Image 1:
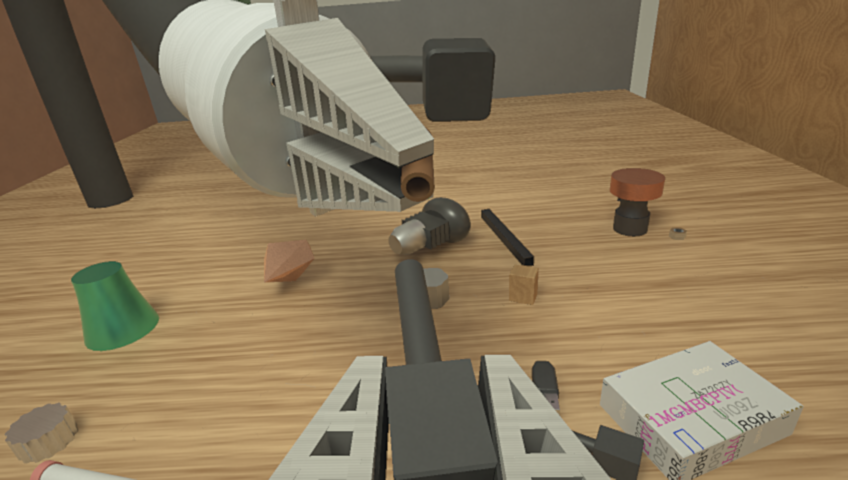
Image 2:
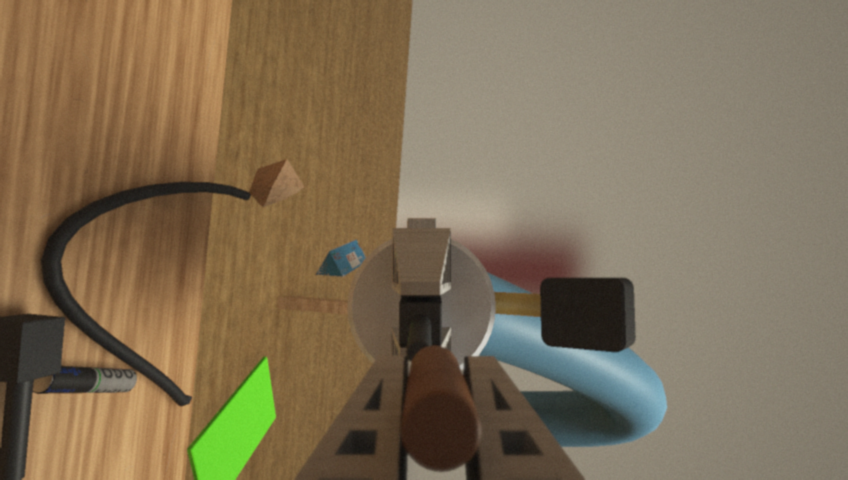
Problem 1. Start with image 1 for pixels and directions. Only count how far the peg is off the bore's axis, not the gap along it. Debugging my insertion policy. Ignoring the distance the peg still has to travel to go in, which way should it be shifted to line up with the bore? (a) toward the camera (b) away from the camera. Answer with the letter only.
a

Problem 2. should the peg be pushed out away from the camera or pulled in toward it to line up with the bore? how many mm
pulled in toward the camera, 4 mm

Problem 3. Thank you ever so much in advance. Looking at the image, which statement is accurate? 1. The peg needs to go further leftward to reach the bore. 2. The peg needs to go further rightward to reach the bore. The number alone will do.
2

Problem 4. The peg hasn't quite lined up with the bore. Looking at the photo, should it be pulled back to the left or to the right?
It should be pulled back to the right.

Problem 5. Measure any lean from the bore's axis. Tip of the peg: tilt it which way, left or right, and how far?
7° to the right

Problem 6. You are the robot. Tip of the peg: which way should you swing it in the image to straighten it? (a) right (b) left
a
